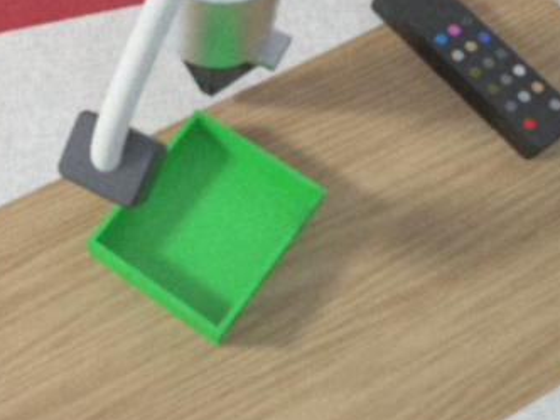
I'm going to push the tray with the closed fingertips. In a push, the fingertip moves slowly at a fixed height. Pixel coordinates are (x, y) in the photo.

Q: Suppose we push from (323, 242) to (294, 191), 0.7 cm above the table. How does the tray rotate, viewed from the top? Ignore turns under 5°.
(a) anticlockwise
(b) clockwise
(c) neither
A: a
